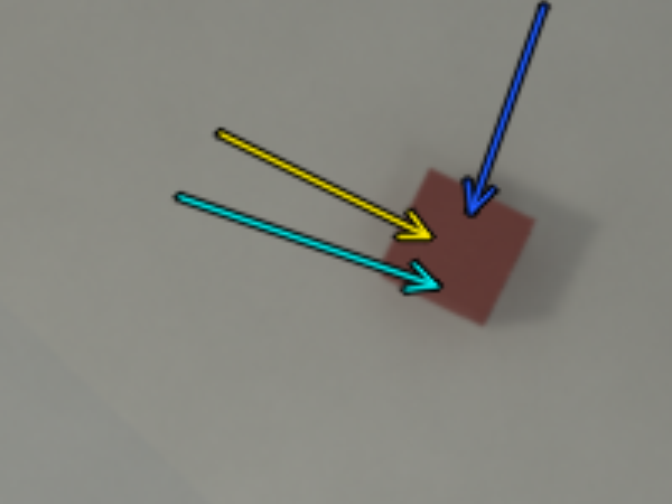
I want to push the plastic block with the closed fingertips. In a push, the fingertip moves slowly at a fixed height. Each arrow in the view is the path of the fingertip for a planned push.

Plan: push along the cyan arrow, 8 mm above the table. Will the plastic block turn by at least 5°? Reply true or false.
true
